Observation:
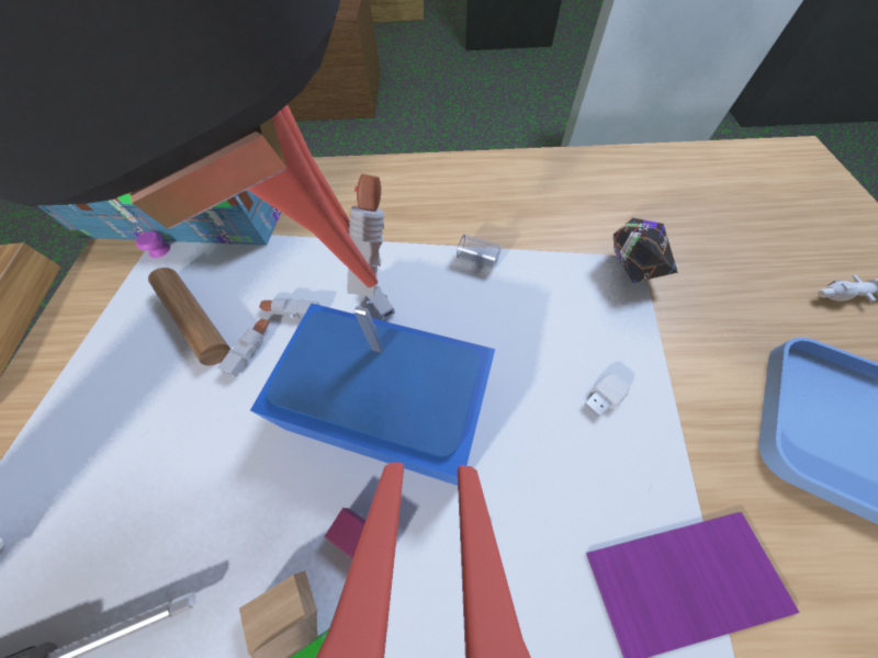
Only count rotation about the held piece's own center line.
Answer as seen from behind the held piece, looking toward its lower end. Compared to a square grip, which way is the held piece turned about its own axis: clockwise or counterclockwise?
clockwise

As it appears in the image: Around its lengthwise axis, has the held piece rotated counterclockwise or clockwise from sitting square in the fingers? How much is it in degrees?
clockwise, 25°

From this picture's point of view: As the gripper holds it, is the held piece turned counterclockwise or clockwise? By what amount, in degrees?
clockwise, 25°

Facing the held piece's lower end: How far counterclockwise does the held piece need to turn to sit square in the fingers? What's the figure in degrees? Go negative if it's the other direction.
-25
